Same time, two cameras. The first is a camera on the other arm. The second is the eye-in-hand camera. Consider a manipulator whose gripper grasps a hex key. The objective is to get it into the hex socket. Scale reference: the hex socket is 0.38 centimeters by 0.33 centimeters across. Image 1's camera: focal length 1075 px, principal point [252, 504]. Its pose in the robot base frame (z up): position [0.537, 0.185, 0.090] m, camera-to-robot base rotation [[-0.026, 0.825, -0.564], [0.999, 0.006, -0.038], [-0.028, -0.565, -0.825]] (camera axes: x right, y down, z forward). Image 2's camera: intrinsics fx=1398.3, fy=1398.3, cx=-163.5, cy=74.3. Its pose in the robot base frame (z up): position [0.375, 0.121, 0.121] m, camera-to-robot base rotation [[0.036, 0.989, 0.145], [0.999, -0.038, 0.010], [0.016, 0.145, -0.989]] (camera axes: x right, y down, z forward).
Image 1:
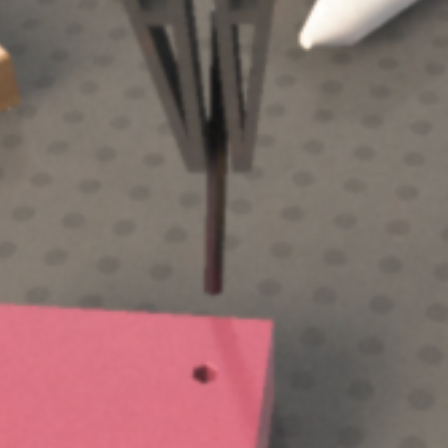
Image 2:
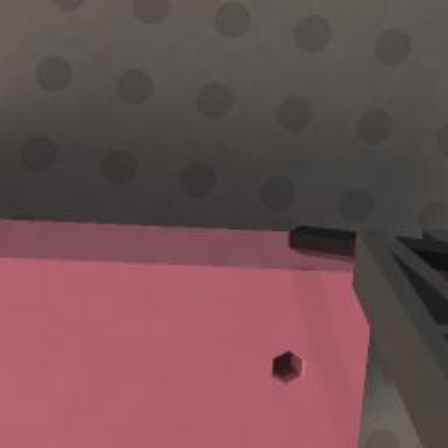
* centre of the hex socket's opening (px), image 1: [205, 373]
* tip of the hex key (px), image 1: [213, 290]
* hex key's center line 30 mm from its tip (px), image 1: [219, 99]
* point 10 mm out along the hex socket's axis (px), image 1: [200, 325]
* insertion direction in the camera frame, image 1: [0.03, 0.56, 0.82]
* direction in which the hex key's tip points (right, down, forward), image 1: [-0.05, 0.72, 0.70]
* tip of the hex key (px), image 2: [300, 239]
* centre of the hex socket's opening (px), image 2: [288, 367]
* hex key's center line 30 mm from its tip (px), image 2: [439, 259]
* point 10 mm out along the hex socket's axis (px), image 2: [320, 400]
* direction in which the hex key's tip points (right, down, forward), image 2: [-0.08, 0.06, 0.99]
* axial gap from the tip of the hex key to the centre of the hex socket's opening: 2 mm
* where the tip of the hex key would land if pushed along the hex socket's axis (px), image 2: [294, 235]
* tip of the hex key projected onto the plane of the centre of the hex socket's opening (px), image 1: [213, 298]
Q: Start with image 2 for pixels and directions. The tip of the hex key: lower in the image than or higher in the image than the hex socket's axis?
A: higher
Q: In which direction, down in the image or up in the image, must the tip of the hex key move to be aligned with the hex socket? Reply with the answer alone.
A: down
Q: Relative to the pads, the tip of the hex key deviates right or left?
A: left
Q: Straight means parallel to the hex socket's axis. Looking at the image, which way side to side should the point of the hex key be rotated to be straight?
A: Right
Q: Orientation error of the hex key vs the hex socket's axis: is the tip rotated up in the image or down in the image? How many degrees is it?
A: down, 11.7°
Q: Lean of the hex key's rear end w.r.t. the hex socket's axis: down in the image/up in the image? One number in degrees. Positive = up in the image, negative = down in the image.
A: +11.7
